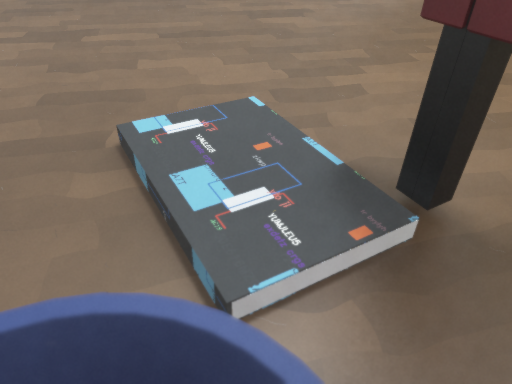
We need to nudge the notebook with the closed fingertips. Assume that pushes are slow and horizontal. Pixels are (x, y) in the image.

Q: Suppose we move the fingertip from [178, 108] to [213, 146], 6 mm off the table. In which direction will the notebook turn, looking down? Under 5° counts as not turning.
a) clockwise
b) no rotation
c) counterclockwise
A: b
